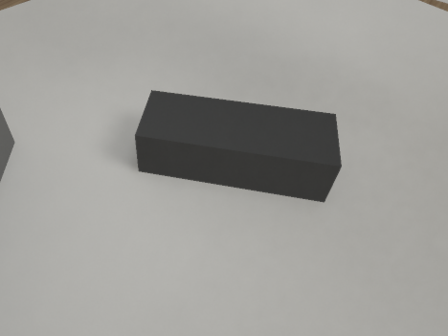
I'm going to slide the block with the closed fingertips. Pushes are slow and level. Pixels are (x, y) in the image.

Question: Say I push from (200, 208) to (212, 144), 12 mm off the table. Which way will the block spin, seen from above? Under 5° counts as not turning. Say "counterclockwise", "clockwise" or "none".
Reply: clockwise
